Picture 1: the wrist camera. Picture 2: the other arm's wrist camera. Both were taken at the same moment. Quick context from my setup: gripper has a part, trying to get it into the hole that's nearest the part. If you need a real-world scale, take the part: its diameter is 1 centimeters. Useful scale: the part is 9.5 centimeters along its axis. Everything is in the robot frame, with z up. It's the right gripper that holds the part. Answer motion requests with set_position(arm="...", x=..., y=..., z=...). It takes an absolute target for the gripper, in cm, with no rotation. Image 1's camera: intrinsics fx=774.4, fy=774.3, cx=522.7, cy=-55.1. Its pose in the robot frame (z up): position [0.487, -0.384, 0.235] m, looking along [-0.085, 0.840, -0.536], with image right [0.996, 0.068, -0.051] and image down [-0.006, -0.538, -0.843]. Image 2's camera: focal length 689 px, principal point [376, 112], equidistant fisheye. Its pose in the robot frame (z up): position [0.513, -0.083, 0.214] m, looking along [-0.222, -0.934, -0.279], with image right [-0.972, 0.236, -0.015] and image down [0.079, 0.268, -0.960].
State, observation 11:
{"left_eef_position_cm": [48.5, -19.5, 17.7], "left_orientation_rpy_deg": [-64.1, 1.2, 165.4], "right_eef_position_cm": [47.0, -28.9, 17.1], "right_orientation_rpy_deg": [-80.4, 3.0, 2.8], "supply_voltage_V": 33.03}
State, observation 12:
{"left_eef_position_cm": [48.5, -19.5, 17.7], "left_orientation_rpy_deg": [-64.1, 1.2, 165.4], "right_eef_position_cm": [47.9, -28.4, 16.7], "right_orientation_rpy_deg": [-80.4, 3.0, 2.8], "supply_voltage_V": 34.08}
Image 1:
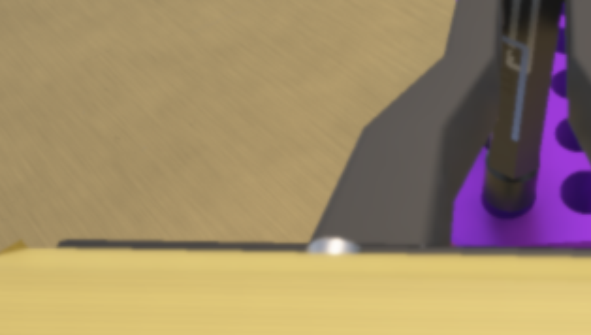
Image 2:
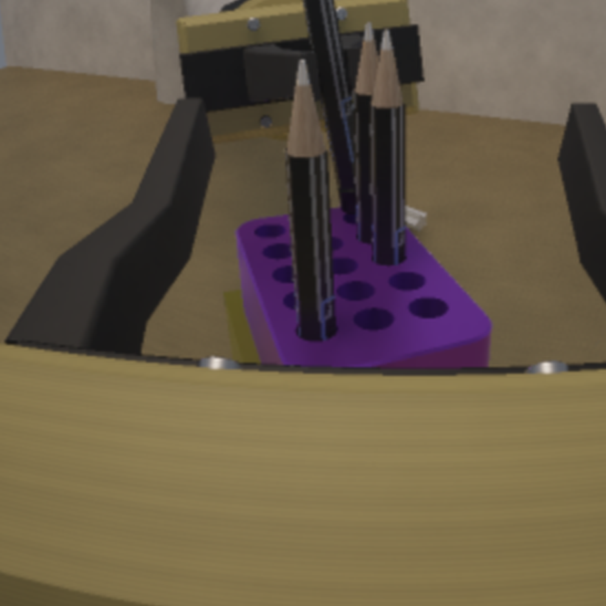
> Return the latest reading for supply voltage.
34.08 V
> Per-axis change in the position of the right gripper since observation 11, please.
[0.9, 0.5, -0.4]
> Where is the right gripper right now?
[47.9, -28.4, 16.7]
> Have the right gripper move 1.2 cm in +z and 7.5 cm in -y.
set_position(arm="right", x=47.9, y=-35.9, z=17.9)
